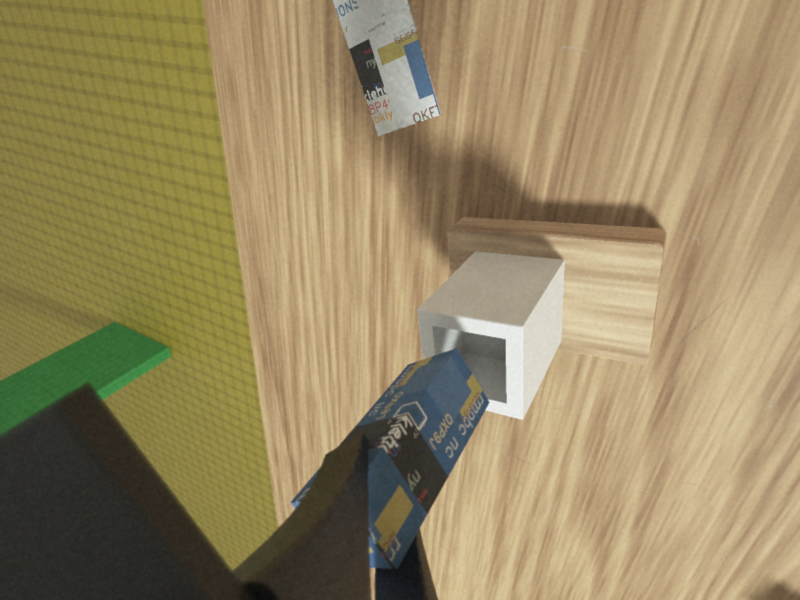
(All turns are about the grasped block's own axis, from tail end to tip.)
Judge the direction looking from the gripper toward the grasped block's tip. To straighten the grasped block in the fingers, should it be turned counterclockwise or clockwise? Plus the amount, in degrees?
0°

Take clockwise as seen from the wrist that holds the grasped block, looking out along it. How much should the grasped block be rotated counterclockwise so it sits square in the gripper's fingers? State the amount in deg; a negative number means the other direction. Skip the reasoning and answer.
0

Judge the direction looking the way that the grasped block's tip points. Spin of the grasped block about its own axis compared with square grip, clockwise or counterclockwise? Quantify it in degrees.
0°
